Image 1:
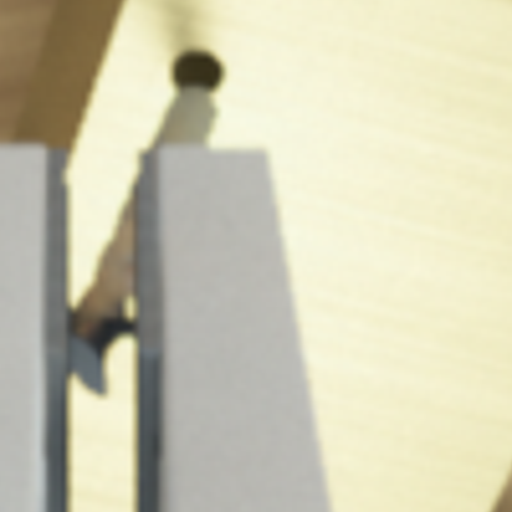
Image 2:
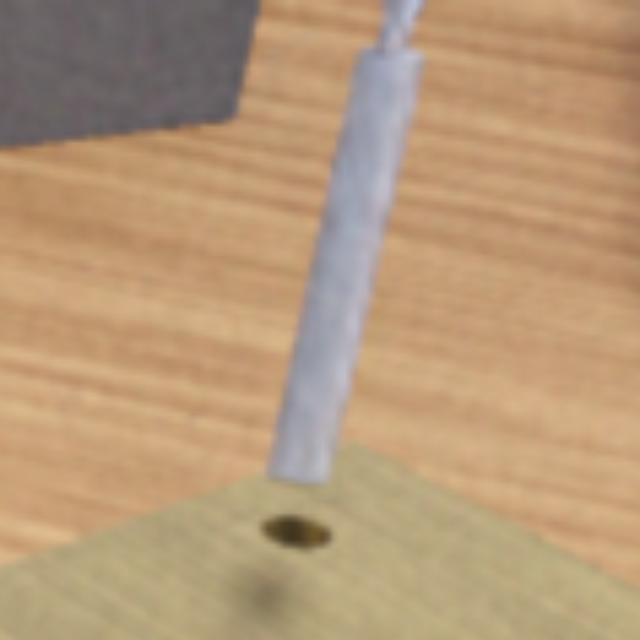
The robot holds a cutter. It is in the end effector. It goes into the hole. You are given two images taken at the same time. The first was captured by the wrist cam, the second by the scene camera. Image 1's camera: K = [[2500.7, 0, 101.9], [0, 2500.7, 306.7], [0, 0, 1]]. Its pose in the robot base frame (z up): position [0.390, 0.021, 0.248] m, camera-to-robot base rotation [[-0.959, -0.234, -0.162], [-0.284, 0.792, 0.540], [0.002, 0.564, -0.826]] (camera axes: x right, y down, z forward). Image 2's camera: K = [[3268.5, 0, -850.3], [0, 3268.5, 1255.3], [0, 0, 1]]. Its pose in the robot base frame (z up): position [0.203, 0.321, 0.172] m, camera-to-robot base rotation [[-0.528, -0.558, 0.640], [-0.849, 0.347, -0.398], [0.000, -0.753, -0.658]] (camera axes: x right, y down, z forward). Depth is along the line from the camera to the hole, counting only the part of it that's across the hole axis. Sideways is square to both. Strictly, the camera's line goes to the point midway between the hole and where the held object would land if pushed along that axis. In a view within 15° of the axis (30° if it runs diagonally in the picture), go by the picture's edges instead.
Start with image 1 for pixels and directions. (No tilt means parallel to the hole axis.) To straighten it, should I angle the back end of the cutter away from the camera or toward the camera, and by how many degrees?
Away from the camera, 16.6 degrees

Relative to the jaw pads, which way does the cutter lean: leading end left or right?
Right

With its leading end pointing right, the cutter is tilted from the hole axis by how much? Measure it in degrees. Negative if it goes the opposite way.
6.5

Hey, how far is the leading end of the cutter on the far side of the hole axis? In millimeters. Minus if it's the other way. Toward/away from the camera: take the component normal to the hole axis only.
1.2
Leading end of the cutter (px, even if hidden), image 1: (193, 110)
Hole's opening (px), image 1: (197, 74)
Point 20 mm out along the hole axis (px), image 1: (205, 188)
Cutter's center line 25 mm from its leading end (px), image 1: (162, 184)
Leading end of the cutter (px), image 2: (296, 482)
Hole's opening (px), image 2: (296, 532)
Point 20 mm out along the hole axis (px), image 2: (359, 288)
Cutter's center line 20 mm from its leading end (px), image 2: (356, 211)
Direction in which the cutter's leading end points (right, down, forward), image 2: [-0.08, 0.91, 0.40]
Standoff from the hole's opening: 4.6 mm
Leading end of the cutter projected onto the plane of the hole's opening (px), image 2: (282, 536)
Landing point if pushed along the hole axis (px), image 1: (191, 86)

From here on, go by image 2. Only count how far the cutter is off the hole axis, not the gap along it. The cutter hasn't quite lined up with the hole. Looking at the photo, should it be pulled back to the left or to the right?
It should be pulled back to the right.

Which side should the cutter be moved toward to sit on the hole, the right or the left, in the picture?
right
